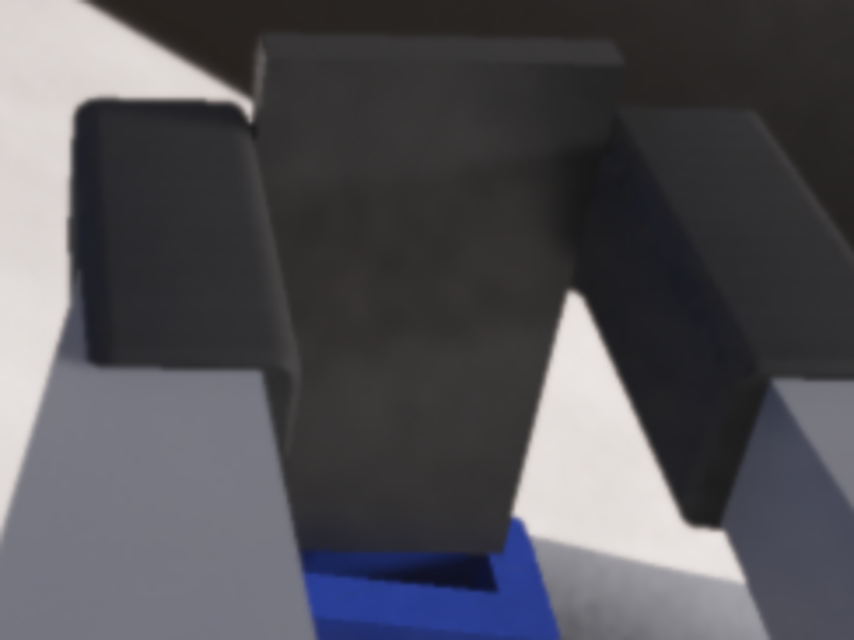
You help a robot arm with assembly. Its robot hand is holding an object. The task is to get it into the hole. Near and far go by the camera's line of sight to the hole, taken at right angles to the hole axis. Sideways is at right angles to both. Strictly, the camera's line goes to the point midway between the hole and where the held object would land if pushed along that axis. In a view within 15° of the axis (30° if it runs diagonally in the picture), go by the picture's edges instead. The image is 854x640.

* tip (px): [352, 539]
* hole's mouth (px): [345, 555]
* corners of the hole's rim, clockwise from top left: [193, 518], [487, 550], [499, 593], [197, 561]
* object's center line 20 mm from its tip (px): [391, 327]
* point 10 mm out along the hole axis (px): [383, 463]
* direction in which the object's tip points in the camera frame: [-0.03, 0.85, 0.53]
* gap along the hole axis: 1.6 mm
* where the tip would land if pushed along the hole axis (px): [347, 553]

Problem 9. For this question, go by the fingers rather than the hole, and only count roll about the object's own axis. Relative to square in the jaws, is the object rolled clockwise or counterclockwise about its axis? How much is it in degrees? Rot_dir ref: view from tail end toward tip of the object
0 degrees
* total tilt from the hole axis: 8 degrees
